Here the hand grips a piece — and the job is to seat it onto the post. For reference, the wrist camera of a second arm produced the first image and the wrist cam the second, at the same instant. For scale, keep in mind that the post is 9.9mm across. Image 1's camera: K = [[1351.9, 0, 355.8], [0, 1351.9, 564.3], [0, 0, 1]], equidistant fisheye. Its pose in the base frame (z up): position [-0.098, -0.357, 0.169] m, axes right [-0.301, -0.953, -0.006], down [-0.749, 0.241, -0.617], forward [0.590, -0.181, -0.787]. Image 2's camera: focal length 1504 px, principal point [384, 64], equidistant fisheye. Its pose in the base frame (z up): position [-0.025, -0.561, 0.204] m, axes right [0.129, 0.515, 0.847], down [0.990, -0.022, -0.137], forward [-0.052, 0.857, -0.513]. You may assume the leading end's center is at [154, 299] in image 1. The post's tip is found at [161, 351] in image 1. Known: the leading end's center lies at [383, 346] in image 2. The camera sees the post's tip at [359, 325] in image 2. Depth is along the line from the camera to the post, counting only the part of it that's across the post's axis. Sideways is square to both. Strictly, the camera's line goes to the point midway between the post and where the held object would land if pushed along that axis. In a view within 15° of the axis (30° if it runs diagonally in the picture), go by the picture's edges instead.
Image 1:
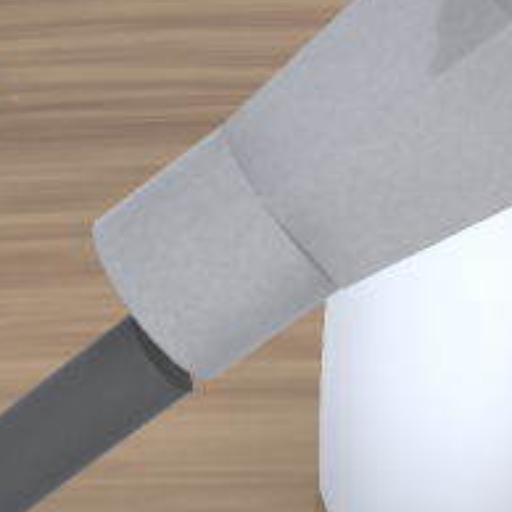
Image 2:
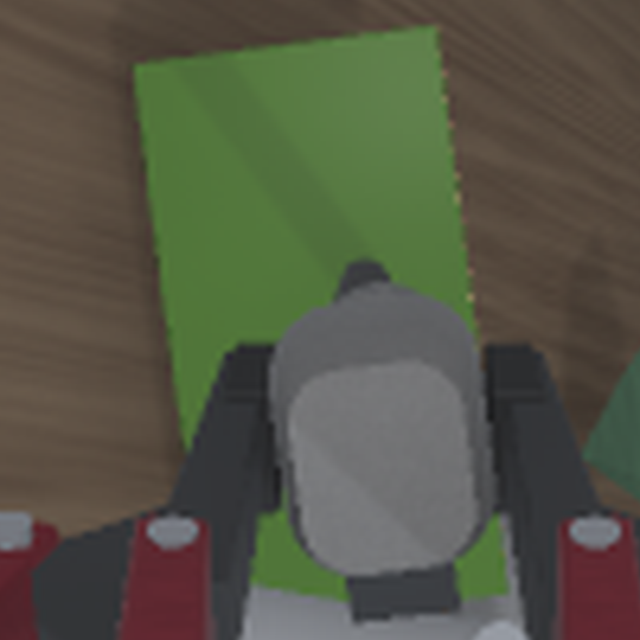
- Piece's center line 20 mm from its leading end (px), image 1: [316, 181]
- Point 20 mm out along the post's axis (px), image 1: [323, 234]
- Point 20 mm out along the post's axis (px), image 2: [357, 342]
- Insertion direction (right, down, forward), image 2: [0.00, 0.05, 1.00]
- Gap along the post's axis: 2.4 mm
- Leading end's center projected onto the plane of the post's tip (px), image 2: [383, 344]
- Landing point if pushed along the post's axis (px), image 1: [135, 313]
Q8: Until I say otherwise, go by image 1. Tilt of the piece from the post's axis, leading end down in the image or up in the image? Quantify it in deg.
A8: 0 degrees
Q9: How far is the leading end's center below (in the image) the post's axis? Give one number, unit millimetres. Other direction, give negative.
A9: -4.6
